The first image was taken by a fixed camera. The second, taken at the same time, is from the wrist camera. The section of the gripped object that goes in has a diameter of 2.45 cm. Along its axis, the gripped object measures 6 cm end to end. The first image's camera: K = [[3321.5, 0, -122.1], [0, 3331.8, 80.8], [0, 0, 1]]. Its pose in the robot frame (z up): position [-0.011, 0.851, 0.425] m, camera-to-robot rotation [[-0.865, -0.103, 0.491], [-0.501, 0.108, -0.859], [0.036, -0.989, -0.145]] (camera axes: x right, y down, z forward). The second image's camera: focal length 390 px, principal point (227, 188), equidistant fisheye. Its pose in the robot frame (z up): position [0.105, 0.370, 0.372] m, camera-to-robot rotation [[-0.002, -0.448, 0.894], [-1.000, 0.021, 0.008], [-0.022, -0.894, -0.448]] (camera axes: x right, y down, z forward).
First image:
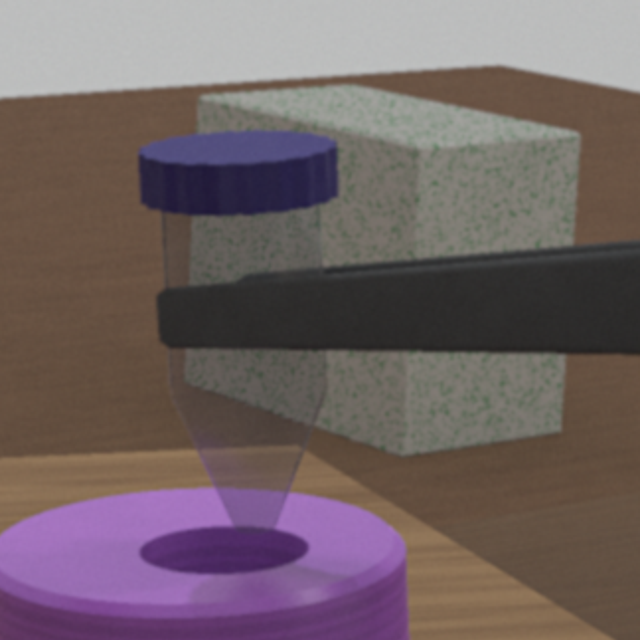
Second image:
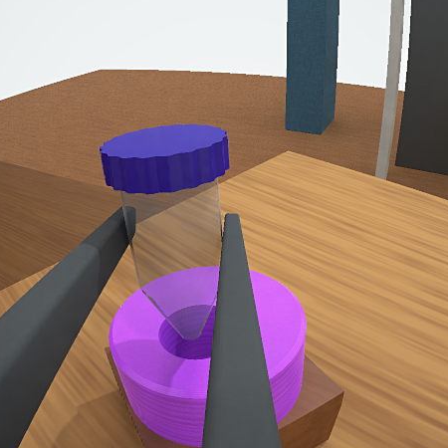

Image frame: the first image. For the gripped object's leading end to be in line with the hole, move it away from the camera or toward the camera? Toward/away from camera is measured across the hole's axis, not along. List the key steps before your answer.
The first image: tip at (255, 528), hole at (223, 549)
The second image: tip at (191, 333), hole at (199, 330)
Let g be the gap along the axis, d the offset away from the first image's camera, and s the offset to the right in the first image
s ≈ 5.0 mm
In the first image it looks 3.1 mm out along the axis: 0.96 g + 0.28 d = 3.1
In the second image it looks -2.6 mm across the axis (right is positive): 0.96 d + 0.27 s = -2.6
Solving: g = 4.4 mm, d = -4.1 mm
Answer: Away

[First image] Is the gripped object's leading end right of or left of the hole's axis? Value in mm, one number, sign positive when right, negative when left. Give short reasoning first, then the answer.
Tip at (255, 528), hole at (223, 549)
Gap along the axis ≈ 4.4 mm
Pushed straight in, it lands at (256, 556)
Its miss has a component of 32.2 px right
Scale that way ≈ 6.38 px/mm
Offset = 32.2 / 6.38 = 5.0 mm
Answer: 5.0

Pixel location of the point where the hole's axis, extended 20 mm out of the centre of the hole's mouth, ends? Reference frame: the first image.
(217, 426)

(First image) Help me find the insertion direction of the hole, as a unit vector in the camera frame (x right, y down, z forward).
[0.06, 0.99, 0.14]

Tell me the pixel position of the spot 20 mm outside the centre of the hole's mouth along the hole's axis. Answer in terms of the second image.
(192, 280)

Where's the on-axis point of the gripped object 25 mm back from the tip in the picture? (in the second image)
(180, 266)

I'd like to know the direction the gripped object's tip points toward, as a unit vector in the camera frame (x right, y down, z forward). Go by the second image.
[0.07, 0.93, 0.37]

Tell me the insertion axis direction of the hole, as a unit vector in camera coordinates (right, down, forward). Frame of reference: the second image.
[0.07, 0.93, 0.37]

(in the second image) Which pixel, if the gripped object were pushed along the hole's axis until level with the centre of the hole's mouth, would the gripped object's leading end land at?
(192, 343)
